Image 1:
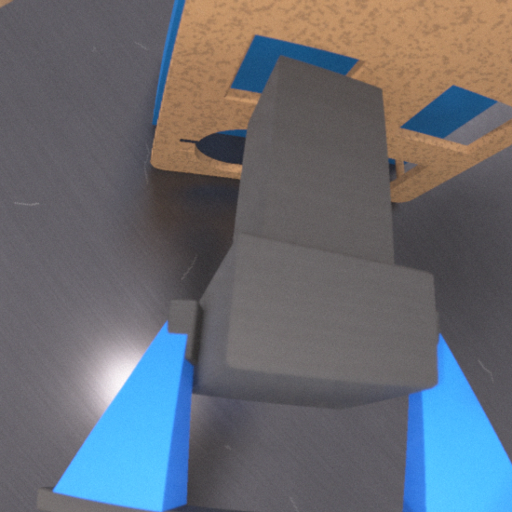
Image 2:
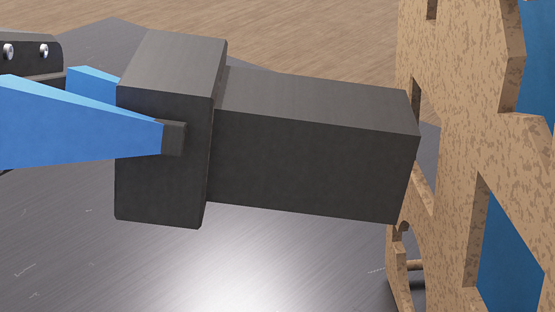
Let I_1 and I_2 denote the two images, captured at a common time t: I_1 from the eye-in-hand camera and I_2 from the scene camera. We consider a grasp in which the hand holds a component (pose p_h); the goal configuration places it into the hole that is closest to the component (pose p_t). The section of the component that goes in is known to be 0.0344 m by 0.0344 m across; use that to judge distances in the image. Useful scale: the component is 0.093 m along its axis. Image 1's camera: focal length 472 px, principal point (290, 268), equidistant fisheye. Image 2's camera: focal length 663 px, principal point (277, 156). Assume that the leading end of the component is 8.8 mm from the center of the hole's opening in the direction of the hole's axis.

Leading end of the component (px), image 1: (311, 105)
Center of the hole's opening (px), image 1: (292, 80)
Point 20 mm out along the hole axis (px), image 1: (291, 131)
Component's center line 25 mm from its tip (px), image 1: (309, 165)
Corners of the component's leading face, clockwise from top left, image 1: (280, 54), (382, 88), (337, 147), (247, 123)
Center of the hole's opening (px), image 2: (420, 144)
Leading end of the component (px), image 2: (401, 155)
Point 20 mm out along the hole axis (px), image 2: (365, 148)
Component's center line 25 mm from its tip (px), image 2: (329, 146)
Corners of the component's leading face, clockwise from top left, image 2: (405, 89), (421, 136), (396, 225), (384, 171)
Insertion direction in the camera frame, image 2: [1.00, -0.08, 0.05]
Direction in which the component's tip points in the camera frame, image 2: [0.99, 0.13, 0.05]
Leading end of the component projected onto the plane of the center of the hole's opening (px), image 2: (426, 153)
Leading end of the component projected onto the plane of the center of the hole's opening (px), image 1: (311, 84)

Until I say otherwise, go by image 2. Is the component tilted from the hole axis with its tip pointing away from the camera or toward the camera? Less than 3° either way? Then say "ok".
ok

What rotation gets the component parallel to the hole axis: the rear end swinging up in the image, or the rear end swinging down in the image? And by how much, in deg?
Down, 12°

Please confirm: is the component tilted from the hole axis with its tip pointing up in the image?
No

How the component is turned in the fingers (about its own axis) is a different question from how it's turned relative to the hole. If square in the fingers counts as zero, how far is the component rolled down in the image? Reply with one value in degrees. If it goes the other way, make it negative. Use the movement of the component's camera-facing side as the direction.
21

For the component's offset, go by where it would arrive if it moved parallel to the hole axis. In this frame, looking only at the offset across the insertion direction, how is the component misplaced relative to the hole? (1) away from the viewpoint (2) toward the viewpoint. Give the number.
2

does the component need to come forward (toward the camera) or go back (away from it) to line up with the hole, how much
back, 6.0 mm

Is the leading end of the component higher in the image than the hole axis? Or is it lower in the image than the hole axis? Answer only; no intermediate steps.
Lower

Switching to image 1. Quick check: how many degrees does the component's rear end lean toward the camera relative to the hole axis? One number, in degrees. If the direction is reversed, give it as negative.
12

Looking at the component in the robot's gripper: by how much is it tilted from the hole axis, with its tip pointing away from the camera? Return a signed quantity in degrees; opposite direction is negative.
12

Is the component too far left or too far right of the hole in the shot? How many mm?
Right, 6.5 mm

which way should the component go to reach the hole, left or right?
left
